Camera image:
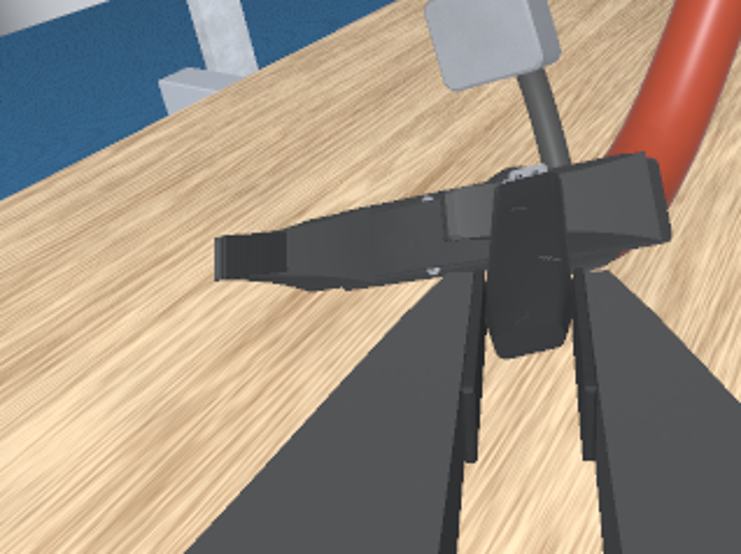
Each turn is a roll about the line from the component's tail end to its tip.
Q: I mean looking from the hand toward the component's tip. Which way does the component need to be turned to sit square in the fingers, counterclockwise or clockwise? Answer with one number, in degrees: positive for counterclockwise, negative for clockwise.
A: -15.6
